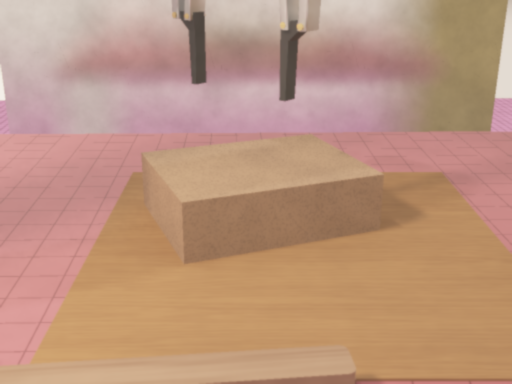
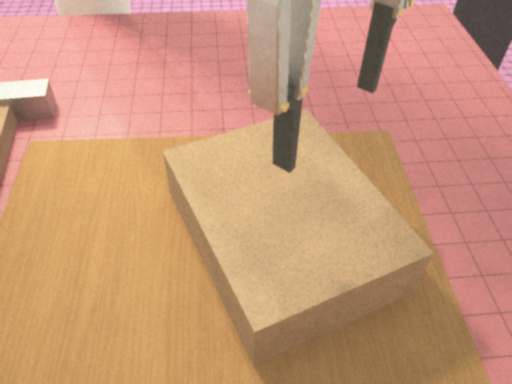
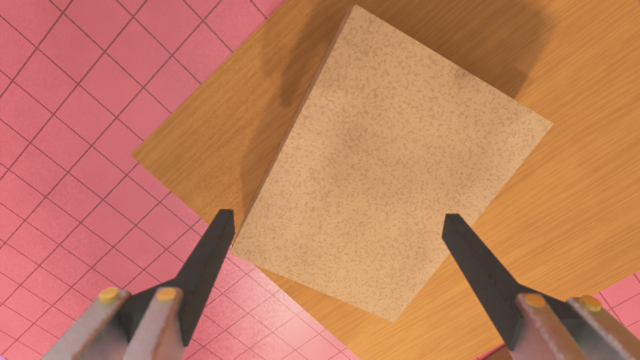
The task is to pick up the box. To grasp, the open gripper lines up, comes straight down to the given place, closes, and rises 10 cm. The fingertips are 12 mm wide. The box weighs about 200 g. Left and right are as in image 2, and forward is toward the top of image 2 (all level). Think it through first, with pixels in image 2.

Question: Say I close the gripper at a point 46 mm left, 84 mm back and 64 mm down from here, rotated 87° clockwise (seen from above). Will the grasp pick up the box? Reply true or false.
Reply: Open fingertips: [192, 266] and [315, 345]
Their height above the table: 31 mm
Way in: clear.
The fingers overlap it by 13 mm from their tips.
They meet a corner or a slope.
That's too steep for friction to hold.
Answer: false
